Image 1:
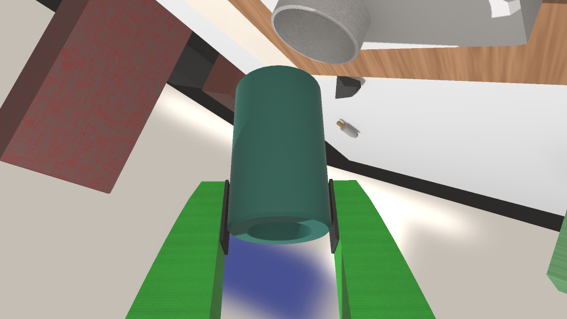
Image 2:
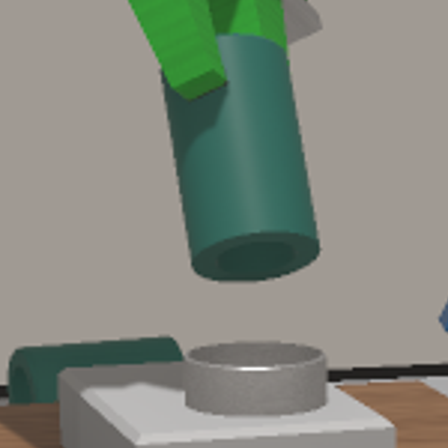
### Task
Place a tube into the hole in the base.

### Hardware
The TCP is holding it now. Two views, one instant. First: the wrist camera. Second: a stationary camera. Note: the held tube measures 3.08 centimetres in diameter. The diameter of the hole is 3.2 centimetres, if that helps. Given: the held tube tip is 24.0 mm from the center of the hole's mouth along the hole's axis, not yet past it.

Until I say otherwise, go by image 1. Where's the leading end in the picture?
x=278, y=95
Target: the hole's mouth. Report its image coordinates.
x=313, y=38
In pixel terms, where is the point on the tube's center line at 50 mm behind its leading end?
x=279, y=229
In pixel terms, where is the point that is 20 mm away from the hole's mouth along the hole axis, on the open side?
x=291, y=86
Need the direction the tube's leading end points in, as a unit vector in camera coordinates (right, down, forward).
[-0.01, -0.88, 0.47]
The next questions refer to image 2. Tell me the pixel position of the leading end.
x=256, y=257
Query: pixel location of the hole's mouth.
x=254, y=354
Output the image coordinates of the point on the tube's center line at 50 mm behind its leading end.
x=223, y=64
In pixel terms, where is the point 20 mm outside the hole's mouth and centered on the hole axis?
x=252, y=271
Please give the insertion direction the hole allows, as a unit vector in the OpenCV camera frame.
[-0.02, 0.95, 0.31]
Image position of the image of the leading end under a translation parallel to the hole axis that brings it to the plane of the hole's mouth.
x=258, y=357
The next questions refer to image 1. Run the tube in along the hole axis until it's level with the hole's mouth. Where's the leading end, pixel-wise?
x=304, y=38
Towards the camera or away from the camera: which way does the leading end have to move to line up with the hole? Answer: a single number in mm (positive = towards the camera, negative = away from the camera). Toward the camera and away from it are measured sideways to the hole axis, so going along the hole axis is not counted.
3.3
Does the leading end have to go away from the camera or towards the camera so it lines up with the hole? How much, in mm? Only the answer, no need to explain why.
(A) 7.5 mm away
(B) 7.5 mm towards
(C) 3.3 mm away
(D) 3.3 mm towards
D
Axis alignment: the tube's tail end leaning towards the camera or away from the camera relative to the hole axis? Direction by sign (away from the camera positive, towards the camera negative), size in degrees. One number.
-24.3
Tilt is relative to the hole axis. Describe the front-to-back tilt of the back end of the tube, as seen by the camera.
Leaning toward the camera
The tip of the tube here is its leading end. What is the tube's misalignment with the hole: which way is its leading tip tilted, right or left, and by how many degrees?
Left, 19.9 degrees
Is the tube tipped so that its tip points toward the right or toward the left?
Its tip points toward the left.
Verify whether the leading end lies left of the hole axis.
yes
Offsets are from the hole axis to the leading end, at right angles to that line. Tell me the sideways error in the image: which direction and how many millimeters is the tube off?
Left, 3.1 mm
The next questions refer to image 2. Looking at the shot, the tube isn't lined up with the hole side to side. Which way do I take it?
Left
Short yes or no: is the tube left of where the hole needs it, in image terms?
No
